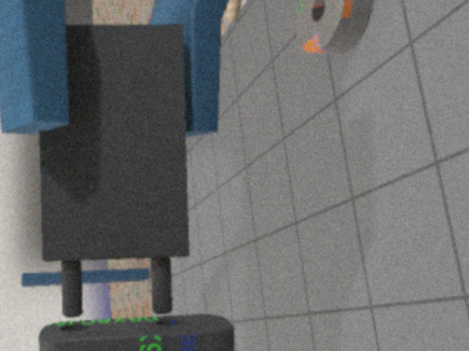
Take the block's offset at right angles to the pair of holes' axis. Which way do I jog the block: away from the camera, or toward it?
toward
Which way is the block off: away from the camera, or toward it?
away
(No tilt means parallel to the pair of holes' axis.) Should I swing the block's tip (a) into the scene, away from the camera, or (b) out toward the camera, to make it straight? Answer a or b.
a
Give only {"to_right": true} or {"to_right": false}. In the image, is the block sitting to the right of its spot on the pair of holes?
{"to_right": false}
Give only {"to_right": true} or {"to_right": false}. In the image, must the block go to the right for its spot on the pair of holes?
{"to_right": true}
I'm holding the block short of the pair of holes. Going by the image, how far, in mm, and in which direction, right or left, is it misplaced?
0.9 mm, left
